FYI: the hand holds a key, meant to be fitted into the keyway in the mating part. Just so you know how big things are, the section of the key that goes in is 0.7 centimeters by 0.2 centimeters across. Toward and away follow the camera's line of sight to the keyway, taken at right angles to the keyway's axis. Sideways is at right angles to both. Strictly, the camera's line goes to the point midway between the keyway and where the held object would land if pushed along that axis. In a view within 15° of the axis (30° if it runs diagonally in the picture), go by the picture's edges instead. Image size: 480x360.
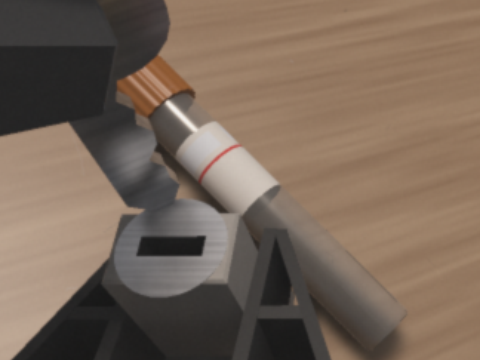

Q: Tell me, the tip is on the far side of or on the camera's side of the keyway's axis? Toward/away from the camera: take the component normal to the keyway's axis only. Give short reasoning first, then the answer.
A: Tip at [162, 201], keyway at [171, 246]
Gap along the axis ≈ 0.2 mm
Pushed straight in, it lands at [163, 202]
Its miss has a component of 42.4 px away from the camera
Scale that way ≈ 6.84 px/mm
Offset = 42.4 / 6.84 = 6.2 mm
Answer: Far side
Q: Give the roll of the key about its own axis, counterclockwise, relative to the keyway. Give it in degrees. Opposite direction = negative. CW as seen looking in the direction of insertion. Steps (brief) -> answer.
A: Across its tip, its midline runs from [154, 205] to [171, 197]
Matched to the keyway, that would run from [154, 201] to [171, 201]
So it's rolled about 29° counterclockwise
Answer: 29
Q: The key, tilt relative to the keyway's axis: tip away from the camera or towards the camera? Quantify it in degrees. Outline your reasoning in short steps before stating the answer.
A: If it were straight, the key would be seen about 38° from end-on
It's seen about 38° from end-on
Its tail end leans 38 - 38 = 0°
Answer: 0°
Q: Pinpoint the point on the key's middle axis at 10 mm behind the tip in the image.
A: [133, 153]
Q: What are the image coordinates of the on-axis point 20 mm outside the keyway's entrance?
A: [105, 146]
